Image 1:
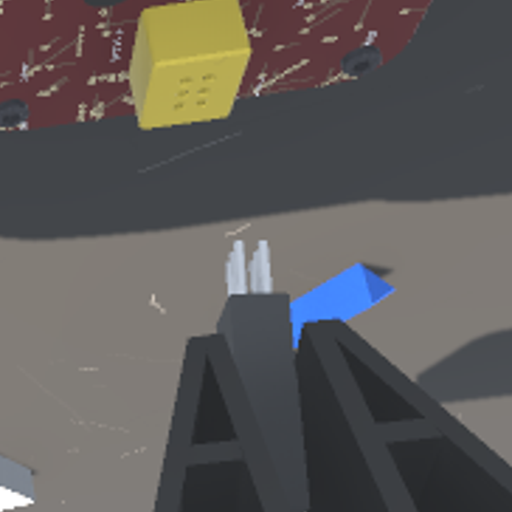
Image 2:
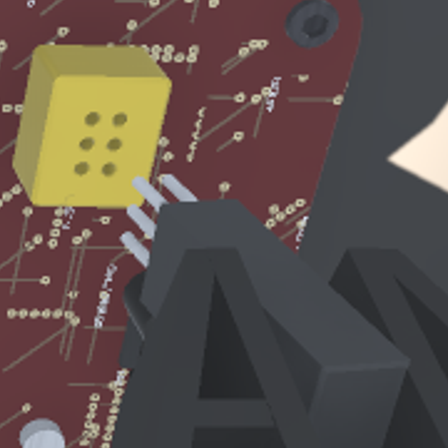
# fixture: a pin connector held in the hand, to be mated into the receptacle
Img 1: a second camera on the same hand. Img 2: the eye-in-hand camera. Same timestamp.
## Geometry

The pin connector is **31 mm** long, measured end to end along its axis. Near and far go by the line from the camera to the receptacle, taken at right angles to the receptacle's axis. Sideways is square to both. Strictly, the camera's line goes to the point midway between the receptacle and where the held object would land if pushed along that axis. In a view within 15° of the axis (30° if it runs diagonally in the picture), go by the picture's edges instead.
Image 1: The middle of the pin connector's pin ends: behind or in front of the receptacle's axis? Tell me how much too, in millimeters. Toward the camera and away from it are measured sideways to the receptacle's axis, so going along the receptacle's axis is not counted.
Behind, 4.1 mm
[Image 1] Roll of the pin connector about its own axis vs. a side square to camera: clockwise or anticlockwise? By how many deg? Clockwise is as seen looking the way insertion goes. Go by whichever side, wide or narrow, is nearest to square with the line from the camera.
Clockwise, 12°
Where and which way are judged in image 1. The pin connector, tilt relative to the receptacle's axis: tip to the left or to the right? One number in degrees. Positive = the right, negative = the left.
7
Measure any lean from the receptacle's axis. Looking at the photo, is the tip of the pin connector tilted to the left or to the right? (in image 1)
To the right.
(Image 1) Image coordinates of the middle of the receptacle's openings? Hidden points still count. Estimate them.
(193, 93)
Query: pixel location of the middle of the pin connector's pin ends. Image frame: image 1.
(246, 252)
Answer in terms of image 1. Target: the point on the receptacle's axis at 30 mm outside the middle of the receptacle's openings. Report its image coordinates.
(249, 325)
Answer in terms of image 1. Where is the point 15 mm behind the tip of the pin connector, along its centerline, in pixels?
(256, 376)
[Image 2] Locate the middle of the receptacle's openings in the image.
(101, 145)
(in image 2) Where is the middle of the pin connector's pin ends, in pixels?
(146, 208)
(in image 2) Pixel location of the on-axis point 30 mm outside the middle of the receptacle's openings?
(210, 311)
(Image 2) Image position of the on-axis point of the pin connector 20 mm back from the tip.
(269, 335)
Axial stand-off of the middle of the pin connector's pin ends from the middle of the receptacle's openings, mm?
19.7 mm
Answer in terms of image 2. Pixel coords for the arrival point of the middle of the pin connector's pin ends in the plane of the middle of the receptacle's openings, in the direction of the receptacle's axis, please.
(81, 109)
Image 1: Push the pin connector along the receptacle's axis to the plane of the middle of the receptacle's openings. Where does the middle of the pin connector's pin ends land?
(210, 107)
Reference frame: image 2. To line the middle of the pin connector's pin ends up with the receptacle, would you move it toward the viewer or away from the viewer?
Away
